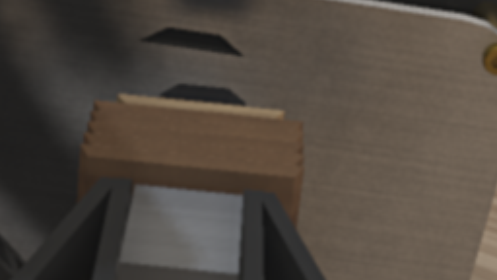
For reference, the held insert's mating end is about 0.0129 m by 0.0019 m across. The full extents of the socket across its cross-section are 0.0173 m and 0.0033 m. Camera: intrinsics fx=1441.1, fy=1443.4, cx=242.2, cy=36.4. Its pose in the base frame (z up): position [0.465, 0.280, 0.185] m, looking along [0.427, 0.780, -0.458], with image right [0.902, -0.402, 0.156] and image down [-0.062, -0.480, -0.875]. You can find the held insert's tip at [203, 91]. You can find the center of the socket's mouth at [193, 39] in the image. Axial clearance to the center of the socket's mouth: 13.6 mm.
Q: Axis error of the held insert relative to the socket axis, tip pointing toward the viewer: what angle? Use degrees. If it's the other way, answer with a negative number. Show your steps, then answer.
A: If it were straight, the held insert would be seen about 30° from end-on
It's seen about 24° from end-on
Its back end leans 30 - 24 = 6° toward the viewer, so its tip points away from the viewer
Answer: -6
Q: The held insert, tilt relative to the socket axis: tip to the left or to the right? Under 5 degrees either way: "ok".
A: ok
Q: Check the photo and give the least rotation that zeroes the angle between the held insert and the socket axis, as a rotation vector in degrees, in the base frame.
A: [5, -2, 1]
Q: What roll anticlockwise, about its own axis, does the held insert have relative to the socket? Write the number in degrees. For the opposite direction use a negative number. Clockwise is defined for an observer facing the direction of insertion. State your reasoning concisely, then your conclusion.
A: Across its tip, its midline runs from [164, 87] to [242, 95]
Matched to the socket, that would run from [165, 84] to [242, 97]
So it's rolled about 3° anticlockwise
Answer: +3
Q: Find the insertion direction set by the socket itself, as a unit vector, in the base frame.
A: [0.43, 0.90, 0.00]
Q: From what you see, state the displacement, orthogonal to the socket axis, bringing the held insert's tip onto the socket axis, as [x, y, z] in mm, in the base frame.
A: [-2.3, 1.1, 1.2]
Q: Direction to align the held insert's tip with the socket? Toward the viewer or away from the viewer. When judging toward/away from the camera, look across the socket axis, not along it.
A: toward
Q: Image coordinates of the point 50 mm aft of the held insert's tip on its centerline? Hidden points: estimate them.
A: [180, 262]
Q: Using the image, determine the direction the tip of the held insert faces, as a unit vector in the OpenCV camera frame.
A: [0.03, -0.37, 0.93]
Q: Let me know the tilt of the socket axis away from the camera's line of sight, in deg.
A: 28 degrees
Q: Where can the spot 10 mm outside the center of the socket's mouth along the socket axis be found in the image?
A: [189, 70]
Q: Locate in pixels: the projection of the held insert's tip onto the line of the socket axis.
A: [187, 81]
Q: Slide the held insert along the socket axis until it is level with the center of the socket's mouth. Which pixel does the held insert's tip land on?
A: [207, 48]
